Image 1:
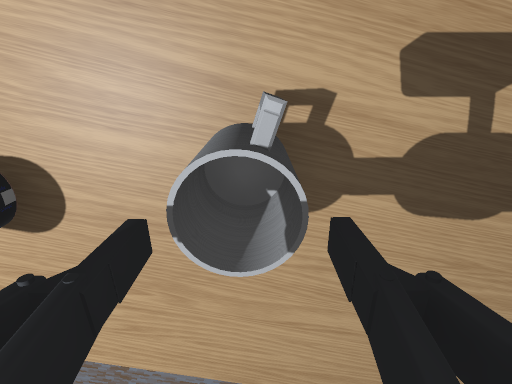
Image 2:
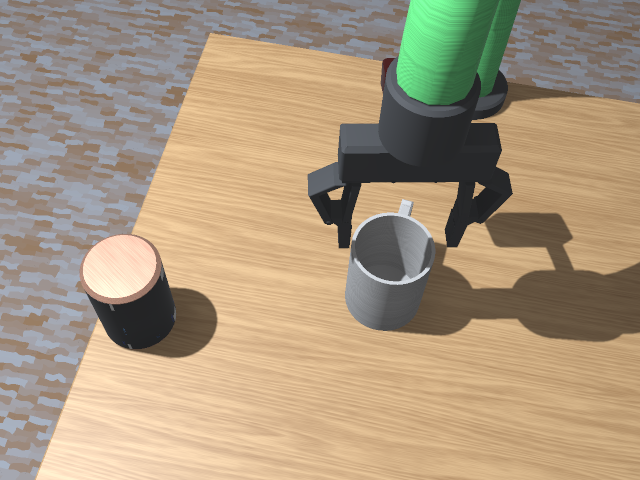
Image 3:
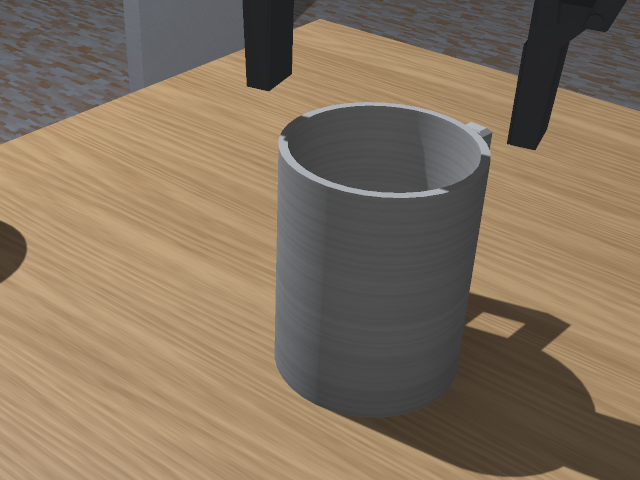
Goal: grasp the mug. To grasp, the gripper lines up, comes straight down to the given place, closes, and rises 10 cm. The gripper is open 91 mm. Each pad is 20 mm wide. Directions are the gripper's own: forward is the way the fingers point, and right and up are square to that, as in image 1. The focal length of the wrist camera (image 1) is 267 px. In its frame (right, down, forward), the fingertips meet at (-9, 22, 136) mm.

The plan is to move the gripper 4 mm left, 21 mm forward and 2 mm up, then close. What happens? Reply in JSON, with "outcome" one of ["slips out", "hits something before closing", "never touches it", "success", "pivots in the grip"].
{"outcome": "success"}

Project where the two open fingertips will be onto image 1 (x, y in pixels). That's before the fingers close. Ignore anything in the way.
(156, 213) and (313, 212)

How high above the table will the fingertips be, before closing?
97 mm

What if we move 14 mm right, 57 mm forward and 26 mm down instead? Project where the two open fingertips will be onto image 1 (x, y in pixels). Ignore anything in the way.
(202, 226) and (325, 225)

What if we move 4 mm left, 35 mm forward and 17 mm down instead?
(167, 230) and (306, 229)

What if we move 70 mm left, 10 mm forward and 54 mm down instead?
(57, 303) and (203, 302)

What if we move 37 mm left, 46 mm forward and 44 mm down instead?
(132, 254) and (256, 253)
